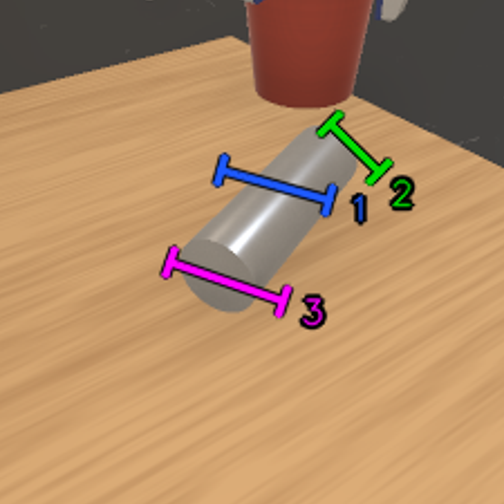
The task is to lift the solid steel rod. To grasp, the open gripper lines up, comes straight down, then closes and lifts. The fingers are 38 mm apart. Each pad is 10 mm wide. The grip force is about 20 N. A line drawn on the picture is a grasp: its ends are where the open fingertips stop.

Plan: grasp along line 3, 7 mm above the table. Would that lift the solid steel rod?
Yes.
